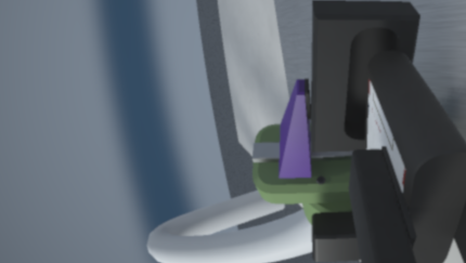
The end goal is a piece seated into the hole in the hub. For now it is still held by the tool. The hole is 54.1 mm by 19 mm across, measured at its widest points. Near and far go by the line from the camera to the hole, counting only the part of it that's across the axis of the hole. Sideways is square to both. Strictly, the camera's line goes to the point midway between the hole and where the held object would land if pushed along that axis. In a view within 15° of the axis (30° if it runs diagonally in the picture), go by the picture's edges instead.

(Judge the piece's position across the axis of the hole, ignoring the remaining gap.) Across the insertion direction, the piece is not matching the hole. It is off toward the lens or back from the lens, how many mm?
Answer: Back from the lens, 9.1 mm.

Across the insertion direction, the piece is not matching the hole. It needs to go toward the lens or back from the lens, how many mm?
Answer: Toward the lens, 9.1 mm.

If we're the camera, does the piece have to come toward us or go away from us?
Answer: toward us

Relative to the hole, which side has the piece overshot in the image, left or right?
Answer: Right

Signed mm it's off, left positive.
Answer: -3.6 mm

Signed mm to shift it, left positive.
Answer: 3.6 mm

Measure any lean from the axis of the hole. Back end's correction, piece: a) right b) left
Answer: b

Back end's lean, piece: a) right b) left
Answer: a

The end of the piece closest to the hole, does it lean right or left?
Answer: It leans left.

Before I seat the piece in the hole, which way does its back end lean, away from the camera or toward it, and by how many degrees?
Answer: Toward the camera, by 6 degrees.

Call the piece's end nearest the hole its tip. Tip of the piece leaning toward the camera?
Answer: No

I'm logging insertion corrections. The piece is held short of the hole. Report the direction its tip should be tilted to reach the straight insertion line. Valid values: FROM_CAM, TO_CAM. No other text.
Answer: TO_CAM

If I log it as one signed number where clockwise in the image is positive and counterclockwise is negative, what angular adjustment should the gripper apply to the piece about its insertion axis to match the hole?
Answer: 4°

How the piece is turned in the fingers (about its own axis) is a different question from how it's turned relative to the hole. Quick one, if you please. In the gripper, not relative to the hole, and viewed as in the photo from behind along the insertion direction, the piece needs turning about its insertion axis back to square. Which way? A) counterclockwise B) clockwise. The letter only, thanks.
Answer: B

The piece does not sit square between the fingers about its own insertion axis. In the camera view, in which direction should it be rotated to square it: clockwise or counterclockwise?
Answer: Clockwise

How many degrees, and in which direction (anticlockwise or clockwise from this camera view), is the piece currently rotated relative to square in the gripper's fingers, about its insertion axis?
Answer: 4°, anticlockwise
